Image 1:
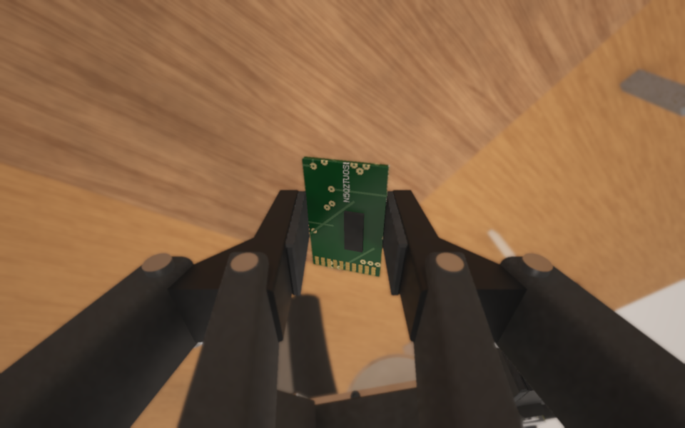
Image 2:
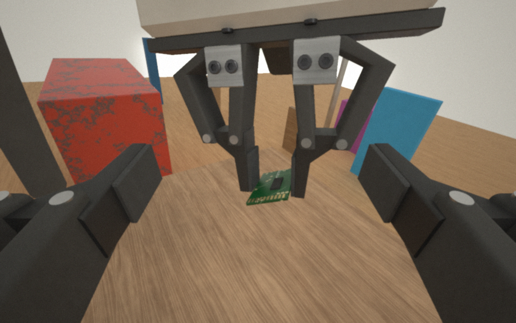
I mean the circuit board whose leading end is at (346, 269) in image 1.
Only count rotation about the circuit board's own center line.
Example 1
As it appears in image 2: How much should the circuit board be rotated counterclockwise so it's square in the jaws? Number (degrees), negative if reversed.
-16
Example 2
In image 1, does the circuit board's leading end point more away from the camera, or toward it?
Away
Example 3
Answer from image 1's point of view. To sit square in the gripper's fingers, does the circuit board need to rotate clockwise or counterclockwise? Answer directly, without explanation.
Counterclockwise
